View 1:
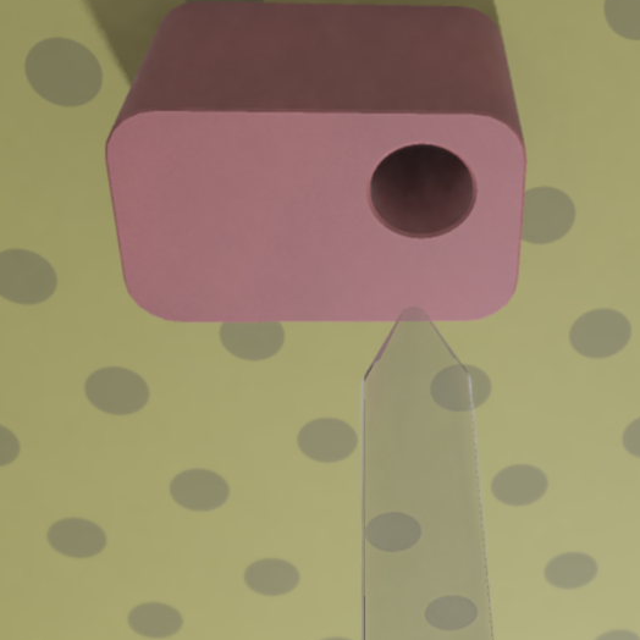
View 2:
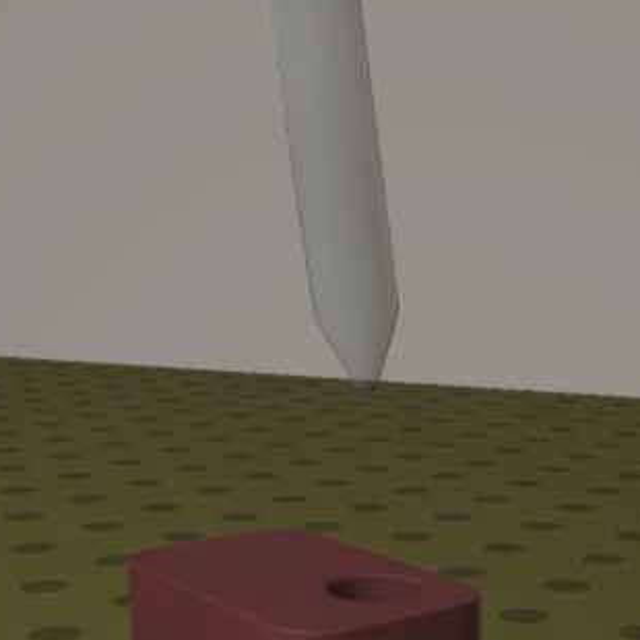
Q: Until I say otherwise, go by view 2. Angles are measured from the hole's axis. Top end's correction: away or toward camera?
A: away
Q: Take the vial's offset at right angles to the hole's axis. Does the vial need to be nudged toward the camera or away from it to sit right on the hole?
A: Toward it
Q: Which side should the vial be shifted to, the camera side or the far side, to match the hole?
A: The camera side, 2 mm.
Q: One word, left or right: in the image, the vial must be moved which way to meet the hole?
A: right
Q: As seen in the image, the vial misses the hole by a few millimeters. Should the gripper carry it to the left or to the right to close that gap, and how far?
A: To the right, 1 mm
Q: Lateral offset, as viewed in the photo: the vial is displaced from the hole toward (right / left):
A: Left
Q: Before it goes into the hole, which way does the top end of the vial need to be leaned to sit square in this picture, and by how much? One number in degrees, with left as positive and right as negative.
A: -7°
